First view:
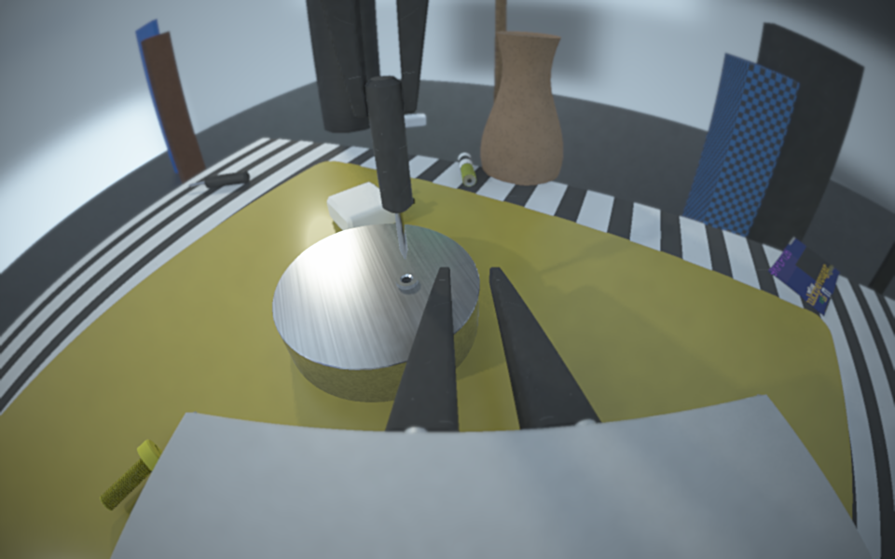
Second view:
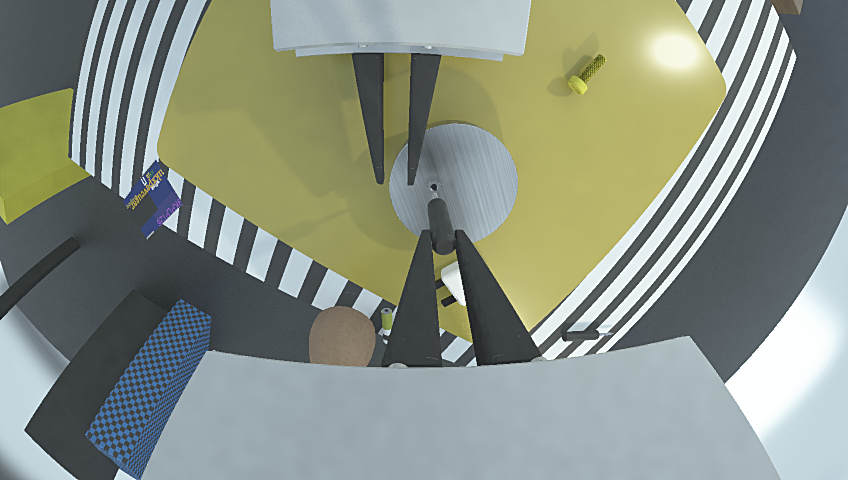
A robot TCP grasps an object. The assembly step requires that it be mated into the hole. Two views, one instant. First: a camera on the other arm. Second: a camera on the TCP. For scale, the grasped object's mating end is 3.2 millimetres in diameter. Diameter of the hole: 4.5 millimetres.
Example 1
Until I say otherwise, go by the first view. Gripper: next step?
It's lined up and straight, so push it straight in.
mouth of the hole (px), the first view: [406, 278]
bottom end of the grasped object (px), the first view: [405, 259]
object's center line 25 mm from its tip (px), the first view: [398, 207]
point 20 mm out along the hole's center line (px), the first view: [401, 241]
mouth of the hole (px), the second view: [434, 187]
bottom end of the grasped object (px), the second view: [434, 192]
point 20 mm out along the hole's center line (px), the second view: [435, 197]
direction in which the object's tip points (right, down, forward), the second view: [-0.04, -0.47, 0.88]
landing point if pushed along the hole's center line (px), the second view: [433, 187]
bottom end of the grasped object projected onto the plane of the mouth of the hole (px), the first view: [407, 278]

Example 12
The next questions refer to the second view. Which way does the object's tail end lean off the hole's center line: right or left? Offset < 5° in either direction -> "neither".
neither

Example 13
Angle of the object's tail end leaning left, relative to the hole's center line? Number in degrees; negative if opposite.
-0.9

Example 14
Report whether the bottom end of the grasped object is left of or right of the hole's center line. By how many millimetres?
0.4 mm left

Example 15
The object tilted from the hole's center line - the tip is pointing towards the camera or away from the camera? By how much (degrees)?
0.4° towards
